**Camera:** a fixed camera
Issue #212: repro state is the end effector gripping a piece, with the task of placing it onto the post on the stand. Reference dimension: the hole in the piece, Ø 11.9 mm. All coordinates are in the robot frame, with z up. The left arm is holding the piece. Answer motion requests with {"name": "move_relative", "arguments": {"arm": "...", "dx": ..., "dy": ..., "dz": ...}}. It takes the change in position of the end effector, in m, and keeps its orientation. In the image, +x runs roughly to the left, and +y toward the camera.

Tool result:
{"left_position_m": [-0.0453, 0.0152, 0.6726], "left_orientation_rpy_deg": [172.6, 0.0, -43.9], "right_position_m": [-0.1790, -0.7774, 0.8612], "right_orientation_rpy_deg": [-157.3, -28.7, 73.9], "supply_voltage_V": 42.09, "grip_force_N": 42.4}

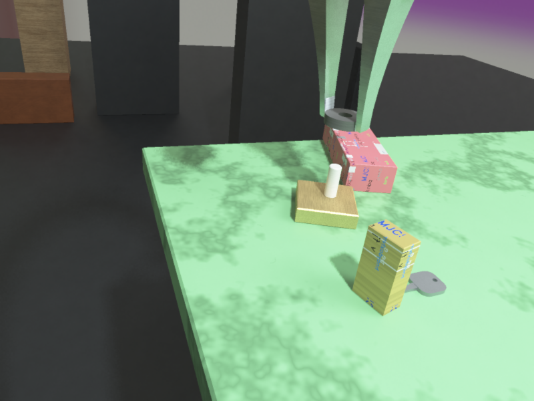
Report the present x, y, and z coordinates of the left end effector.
[-0.0453, 0.0152, 0.6726]

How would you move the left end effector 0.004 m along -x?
{"name": "move_relative", "arguments": {"arm": "left", "dx": -0.0040, "dy": 0.0000, "dz": 0.0000}}
